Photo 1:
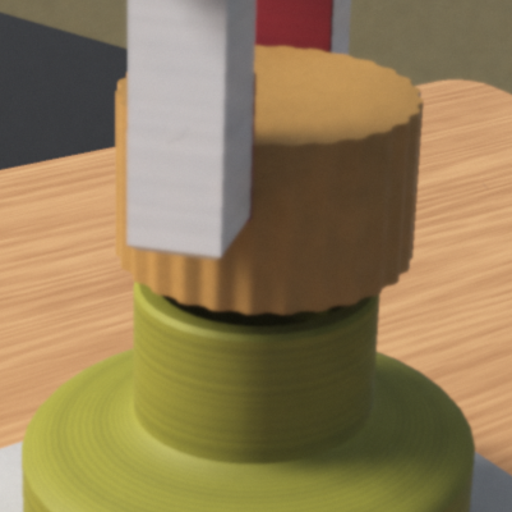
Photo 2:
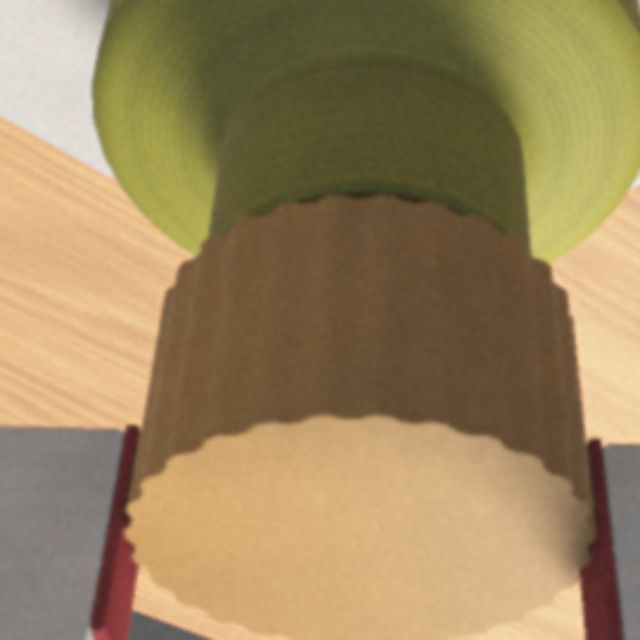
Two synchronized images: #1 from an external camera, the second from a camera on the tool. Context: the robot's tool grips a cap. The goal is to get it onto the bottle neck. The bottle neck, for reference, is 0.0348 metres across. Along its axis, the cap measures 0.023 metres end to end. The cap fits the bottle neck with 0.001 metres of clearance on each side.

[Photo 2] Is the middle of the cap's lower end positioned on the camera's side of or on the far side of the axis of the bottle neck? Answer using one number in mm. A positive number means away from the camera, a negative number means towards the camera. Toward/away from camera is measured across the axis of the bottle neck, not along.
-1
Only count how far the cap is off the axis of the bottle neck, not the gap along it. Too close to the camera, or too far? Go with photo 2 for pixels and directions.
Too close.
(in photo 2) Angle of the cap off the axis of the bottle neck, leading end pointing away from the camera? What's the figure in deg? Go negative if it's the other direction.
0
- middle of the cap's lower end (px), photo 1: (266, 248)
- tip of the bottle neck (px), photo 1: (258, 280)
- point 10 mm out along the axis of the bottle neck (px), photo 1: (260, 216)
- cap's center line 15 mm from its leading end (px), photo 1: (269, 148)
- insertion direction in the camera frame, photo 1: [-0.08, 0.94, 0.34]
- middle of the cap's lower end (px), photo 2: (367, 335)
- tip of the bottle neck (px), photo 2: (367, 301)
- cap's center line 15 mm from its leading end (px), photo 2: (363, 464)
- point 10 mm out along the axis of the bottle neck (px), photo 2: (365, 379)
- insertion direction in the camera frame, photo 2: [0.01, -0.73, 0.68]
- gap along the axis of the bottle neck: 5 mm
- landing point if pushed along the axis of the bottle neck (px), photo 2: (369, 295)
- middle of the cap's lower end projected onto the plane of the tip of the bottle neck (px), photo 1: (265, 281)
